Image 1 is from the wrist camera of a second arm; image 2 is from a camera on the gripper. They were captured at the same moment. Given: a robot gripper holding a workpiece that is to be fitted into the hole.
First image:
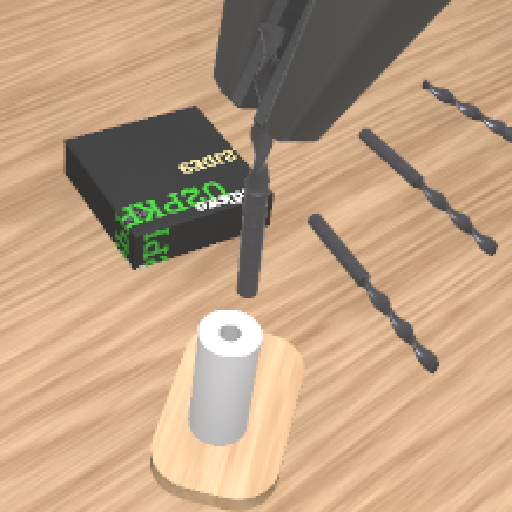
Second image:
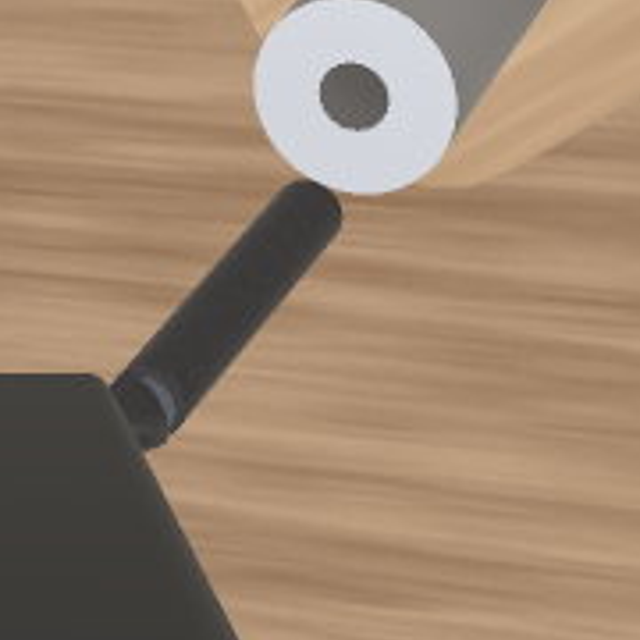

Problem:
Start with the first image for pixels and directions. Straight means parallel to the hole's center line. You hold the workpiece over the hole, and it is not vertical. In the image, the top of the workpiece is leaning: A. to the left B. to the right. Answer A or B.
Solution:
A
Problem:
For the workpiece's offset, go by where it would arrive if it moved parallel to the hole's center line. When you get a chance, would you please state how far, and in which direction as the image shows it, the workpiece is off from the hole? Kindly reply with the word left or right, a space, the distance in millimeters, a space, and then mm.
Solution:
right 2.0 mm
